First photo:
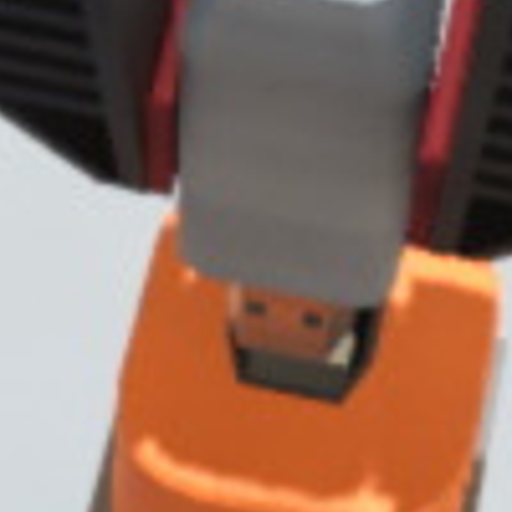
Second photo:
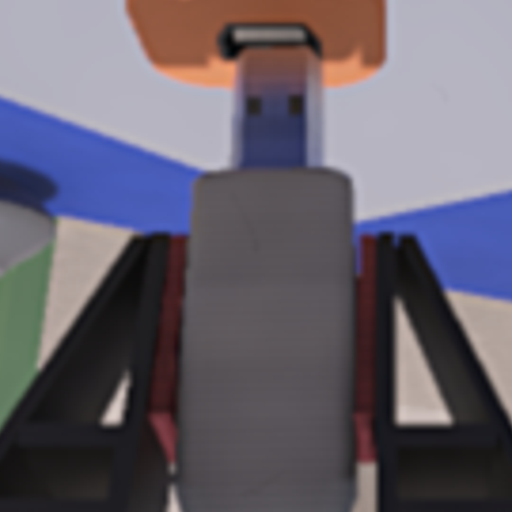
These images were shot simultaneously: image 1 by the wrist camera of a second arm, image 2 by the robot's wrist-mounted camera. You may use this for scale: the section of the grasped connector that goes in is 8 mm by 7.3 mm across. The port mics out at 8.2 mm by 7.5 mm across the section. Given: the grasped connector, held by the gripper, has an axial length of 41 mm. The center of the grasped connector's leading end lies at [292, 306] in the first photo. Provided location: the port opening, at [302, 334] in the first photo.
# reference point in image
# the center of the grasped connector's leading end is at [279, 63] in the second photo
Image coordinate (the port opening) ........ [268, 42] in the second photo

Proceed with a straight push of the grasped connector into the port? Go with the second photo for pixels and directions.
No. Swing the grasped connector's rear end 2° away from the camera, pivoting on its leading end. Shift the grasped connector 1 mm left and 1 mm toward the camera. Then guide it straight in.
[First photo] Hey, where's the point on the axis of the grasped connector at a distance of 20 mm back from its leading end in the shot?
[304, 144]
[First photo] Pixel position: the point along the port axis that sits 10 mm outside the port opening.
[314, 254]
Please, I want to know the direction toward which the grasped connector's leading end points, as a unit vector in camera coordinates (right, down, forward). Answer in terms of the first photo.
[0.00, 0.56, 0.83]
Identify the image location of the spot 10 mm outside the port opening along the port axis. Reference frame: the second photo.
[263, 148]
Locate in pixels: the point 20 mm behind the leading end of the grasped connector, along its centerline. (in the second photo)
[273, 285]
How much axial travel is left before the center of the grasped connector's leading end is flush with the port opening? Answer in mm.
2 mm
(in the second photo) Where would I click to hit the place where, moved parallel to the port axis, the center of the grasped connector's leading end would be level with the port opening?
[280, 46]
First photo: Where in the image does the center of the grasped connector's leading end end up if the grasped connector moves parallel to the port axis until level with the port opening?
[290, 318]
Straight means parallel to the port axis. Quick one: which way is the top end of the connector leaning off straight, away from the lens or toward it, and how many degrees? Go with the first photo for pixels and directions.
Toward the lens, 2°
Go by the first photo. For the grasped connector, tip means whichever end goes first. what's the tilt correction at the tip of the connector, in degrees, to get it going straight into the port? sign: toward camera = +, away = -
+2°
